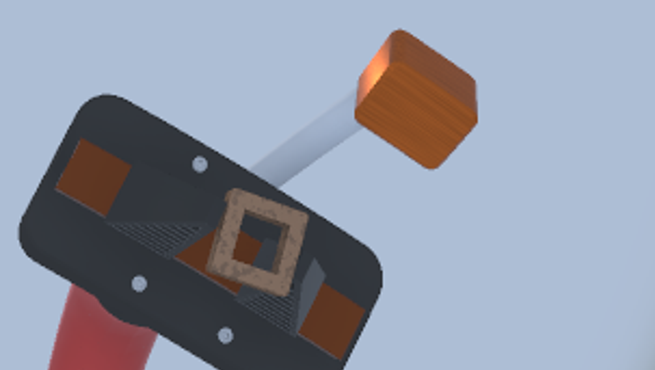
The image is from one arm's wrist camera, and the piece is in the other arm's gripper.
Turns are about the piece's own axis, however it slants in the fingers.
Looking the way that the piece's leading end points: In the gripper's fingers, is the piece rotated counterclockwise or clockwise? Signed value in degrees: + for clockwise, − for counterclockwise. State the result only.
+12
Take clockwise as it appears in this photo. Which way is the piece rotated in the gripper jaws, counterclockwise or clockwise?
Counterclockwise
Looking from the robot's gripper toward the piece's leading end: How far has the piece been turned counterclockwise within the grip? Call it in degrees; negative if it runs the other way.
-12
